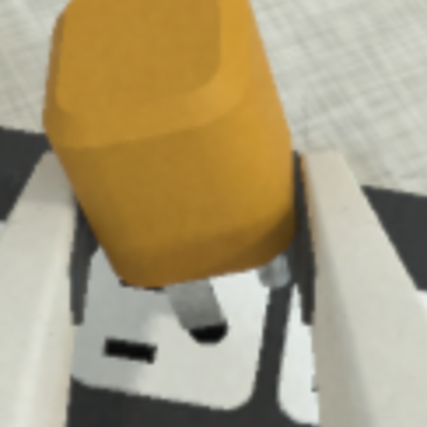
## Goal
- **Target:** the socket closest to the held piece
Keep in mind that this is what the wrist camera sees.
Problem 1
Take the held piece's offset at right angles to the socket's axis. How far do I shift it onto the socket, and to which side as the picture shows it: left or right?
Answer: 10 mm to the left
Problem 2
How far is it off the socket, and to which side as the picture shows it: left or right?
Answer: 10 mm to the right
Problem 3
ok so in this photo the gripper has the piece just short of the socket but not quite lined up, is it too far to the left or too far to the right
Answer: too far to the right
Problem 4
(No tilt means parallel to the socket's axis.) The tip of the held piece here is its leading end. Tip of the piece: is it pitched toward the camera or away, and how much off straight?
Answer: Toward, 6°
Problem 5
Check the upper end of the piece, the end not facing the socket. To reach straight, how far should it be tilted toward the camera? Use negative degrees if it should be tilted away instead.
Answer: 6°
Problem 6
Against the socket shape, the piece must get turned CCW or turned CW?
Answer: CW
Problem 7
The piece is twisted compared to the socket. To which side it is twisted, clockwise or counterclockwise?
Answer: Counterclockwise
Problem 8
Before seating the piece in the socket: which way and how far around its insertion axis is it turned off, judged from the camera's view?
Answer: counterclockwise 10°
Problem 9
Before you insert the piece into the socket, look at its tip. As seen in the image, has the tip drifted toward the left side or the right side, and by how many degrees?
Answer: The right side, 18 degrees
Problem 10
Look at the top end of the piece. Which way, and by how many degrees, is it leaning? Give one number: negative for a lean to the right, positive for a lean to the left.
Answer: +18°
